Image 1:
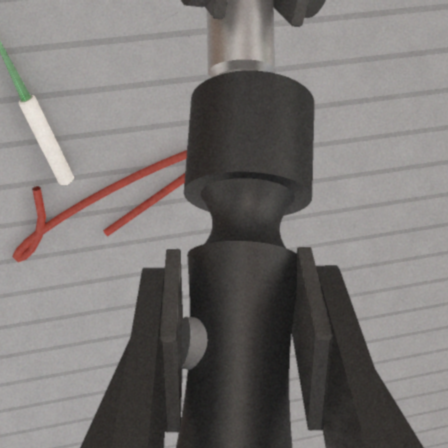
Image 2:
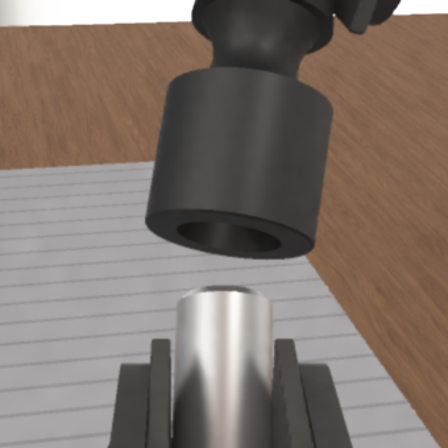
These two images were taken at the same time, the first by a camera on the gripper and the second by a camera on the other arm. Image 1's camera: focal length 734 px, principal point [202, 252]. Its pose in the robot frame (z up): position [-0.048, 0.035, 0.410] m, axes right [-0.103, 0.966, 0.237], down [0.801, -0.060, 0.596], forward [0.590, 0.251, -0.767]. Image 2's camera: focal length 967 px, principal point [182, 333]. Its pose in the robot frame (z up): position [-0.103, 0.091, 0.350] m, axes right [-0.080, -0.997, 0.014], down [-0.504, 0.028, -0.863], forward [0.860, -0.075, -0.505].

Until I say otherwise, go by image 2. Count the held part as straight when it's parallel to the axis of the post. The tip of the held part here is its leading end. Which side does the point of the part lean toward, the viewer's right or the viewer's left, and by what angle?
The viewer's left, 7°

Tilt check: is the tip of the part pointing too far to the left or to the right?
left

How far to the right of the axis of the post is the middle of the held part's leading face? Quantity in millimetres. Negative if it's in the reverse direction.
0.3

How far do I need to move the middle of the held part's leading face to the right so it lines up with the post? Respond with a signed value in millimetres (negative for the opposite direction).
-0.3

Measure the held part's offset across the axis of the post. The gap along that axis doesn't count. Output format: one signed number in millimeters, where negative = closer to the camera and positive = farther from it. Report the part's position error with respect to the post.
-5.2

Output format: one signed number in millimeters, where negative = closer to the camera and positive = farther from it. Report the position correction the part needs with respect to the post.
5.2

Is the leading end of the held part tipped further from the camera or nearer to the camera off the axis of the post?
Further
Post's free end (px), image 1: [241, 79]
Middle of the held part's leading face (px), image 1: [252, 101]
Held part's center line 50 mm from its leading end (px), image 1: [237, 397]
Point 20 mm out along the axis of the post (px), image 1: [243, 188]
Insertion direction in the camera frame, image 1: [-0.01, -0.99, 0.13]
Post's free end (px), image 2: [224, 297]
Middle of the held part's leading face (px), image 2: [228, 237]
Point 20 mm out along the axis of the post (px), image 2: [228, 153]
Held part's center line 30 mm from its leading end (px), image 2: [263, 10]
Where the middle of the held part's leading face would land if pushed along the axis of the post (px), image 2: [227, 284]
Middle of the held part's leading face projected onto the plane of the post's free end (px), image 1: [251, 68]

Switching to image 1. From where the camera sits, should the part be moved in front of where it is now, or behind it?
behind

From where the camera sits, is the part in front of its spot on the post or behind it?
in front

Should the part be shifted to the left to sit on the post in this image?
Yes

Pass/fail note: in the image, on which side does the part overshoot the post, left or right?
Right
